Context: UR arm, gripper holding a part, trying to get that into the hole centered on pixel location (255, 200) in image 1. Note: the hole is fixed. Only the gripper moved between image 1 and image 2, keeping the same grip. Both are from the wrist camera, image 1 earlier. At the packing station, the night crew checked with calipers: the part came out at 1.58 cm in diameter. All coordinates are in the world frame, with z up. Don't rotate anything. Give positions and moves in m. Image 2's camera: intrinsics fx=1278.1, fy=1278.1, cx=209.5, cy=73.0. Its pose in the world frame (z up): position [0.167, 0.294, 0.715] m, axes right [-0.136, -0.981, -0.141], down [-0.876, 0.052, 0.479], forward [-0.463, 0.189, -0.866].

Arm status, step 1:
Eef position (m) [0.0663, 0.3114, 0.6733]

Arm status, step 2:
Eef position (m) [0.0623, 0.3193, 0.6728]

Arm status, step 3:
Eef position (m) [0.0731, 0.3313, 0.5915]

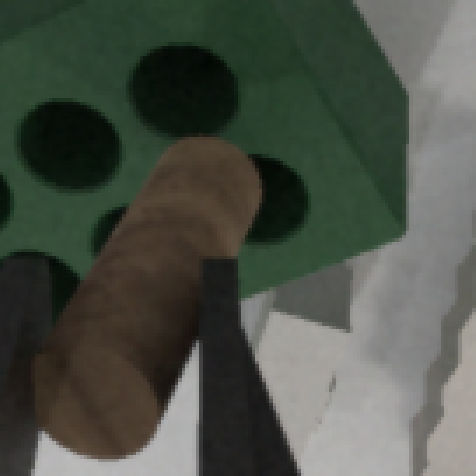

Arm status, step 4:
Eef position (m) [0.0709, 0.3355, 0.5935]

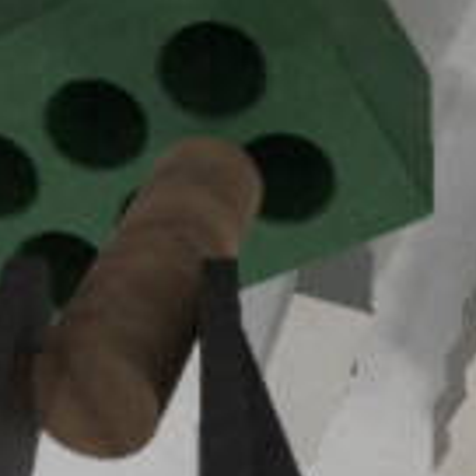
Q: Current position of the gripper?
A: [0.0709, 0.3355, 0.5935]
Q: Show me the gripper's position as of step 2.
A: [0.0623, 0.3193, 0.6728]
